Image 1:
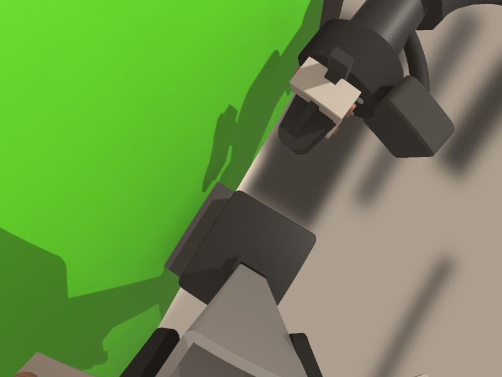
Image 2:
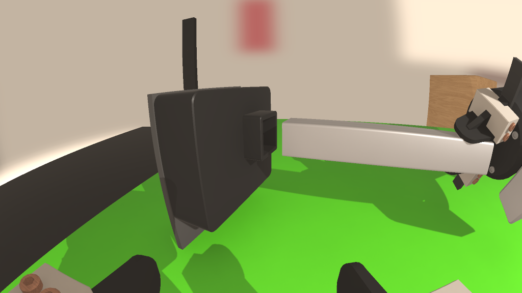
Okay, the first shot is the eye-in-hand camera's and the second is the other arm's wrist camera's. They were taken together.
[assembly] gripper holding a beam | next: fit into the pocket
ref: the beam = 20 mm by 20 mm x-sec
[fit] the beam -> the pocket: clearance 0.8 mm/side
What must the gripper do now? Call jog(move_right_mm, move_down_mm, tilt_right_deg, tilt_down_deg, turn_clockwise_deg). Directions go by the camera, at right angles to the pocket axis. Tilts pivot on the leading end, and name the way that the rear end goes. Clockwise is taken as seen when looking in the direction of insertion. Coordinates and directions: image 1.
jog(0.0, 0.0, 0, 0, 0)
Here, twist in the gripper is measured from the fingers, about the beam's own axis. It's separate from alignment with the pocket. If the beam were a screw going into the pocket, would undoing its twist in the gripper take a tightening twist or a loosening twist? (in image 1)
It would take a loosening twist of 31 degrees.
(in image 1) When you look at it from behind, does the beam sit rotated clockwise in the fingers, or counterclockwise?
clockwise
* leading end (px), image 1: (245, 284)
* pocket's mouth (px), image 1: (246, 282)
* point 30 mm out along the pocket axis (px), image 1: (244, 288)
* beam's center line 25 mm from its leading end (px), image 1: (244, 290)
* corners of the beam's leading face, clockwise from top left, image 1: (240, 263), (266, 279), (250, 304), (224, 288)
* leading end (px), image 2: (287, 135)
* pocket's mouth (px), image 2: (270, 134)
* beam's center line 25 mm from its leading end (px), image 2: (327, 139)
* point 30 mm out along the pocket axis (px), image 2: (317, 138)
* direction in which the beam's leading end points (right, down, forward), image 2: [-0.91, -0.09, 0.39]
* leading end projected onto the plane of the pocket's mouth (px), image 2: (269, 134)
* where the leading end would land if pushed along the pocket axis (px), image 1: (246, 281)
